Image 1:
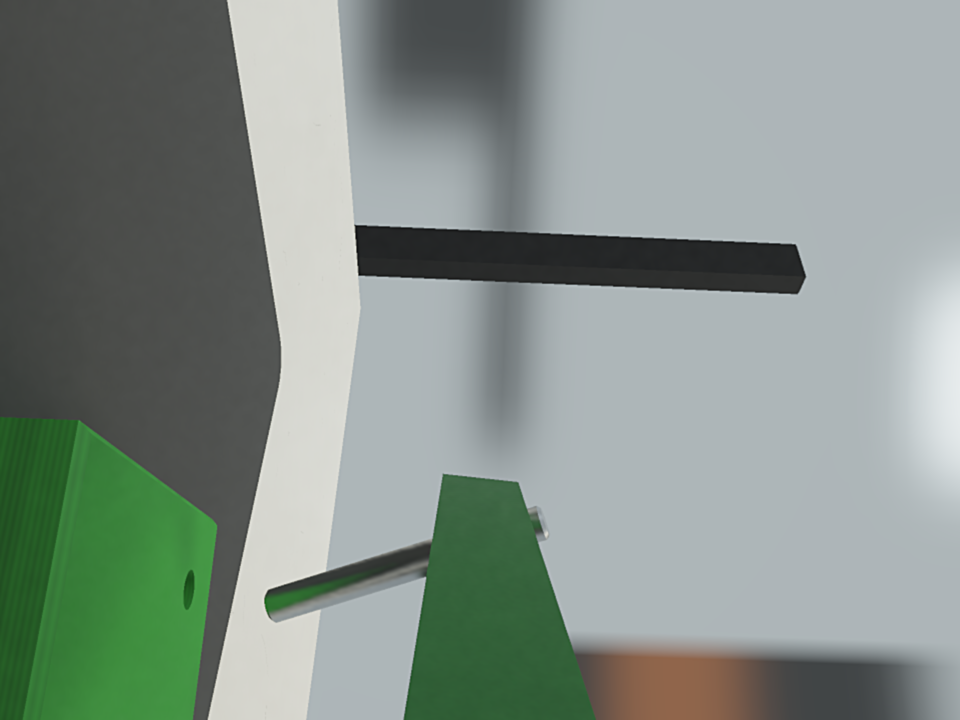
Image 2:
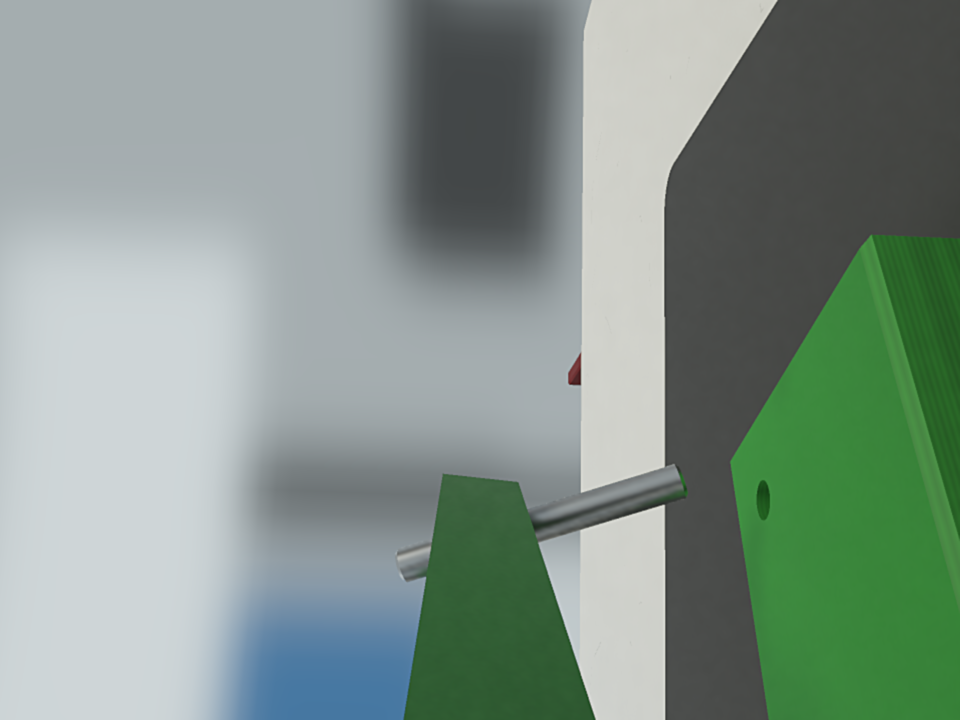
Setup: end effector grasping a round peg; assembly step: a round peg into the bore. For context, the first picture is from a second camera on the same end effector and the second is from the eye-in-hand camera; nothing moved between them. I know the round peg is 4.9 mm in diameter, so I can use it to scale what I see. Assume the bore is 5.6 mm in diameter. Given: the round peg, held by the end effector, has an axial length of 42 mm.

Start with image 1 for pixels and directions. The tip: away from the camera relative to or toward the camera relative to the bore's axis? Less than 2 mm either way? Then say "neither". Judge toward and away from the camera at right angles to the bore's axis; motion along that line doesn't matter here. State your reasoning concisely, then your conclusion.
Image 1: tip at [270, 606], bore at [189, 589]
Image 2: tip at [683, 480], bore at [763, 500]
Let g be the gap along the axis, d the offset away from image 1's camera, and s the offset downward in image 1
s ≈ 2.0 mm
In image 1 it looks 11.4 mm out along the axis: 0.97 g + 0.26 d = 11.4
In image 2 it looks -2.3 mm across the axis (down is positive): -0.87 d - 0.5 s = -2.3
Solving: g = 11.4 mm, d = 1.5 mm
Answer: neither

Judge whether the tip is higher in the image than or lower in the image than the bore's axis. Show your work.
Tip at [270, 606], bore at [189, 589]
Gap along the axis ≈ 11.4 mm
Pushed straight in, it lands at [190, 604]
Its miss has a component of 14.3 px down in the image
Scale that way ≈ 7.26 px/mm
Offset = 14.3 / 7.26 = 2.0 mm
Answer: lower

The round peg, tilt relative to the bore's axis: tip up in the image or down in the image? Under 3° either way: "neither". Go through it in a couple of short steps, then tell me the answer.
Tip at [270, 606]
30 mm back along its center line: [466, 545]
If it were straight, that would be at [477, 613]
The difference has a component of 66.4 px up in the image
At about 7.2 px/mm, that's 66.4 / 7.2 = 9.2 mm
Its tail end leans asin(9.2 / 30) = 18° that way, so its tip points down in the image
Answer: down

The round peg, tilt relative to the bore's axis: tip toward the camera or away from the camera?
away
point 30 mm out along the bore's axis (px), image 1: [399, 597]
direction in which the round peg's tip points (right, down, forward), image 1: [-0.95, 0.31, 0.09]
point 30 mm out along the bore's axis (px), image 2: [547, 492]
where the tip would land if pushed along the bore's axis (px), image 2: [765, 483]
